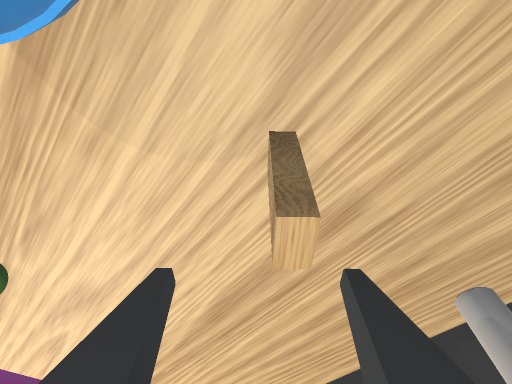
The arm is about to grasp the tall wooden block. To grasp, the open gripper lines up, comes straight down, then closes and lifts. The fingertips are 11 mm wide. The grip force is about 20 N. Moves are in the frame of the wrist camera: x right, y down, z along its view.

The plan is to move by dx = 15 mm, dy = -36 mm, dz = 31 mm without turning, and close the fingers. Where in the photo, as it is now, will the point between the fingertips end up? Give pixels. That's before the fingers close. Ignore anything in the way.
(285, 190)

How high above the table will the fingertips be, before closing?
59 mm

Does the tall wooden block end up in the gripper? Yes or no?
Yes

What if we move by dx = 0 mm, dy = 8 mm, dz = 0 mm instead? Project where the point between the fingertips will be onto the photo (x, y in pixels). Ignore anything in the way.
(257, 293)

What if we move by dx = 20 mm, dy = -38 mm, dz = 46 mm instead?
(291, 187)

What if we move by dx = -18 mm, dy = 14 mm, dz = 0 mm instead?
(216, 307)

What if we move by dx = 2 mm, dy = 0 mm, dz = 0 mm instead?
(261, 275)
